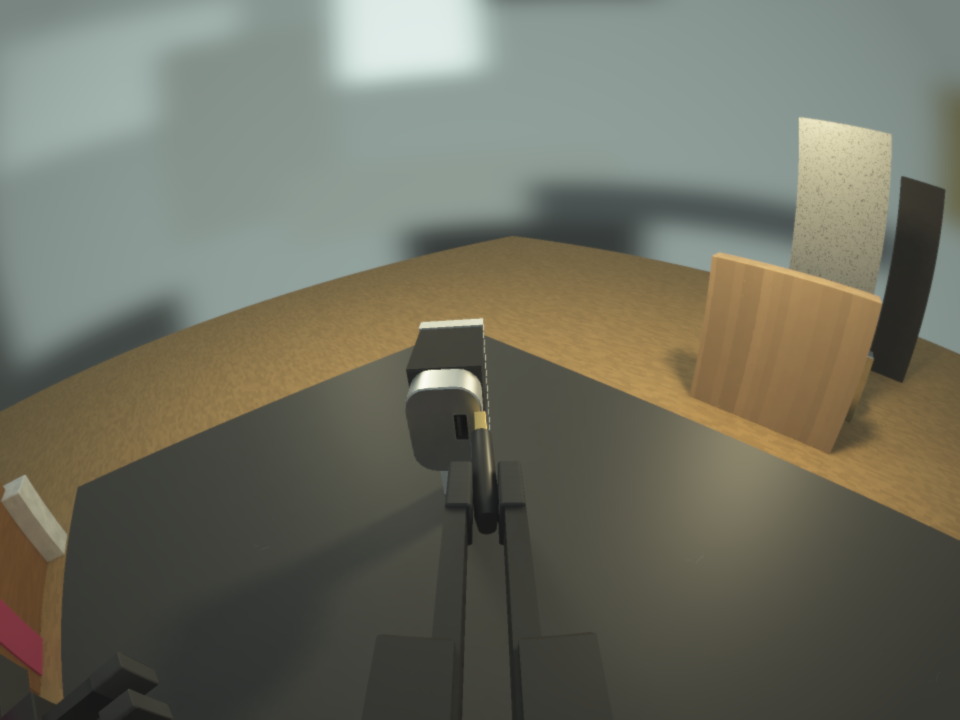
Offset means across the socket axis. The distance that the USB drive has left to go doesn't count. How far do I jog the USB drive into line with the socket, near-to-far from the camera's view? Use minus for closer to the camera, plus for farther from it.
+3.8 mm

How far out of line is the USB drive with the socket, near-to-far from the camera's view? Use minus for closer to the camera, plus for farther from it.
-3.8 mm

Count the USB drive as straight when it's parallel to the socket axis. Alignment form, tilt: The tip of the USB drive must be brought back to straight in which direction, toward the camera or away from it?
The tip must be brought back 2° away from the camera.

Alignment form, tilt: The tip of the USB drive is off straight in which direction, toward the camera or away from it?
The tip is off straight by 2° toward the camera.

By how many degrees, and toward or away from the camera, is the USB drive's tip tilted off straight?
2 degrees, toward the camera.

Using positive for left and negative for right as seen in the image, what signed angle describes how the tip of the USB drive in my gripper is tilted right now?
3°

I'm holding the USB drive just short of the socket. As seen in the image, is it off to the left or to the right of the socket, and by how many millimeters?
To the right, 7.3 mm

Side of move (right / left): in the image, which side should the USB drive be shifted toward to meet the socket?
Left

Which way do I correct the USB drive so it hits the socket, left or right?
left
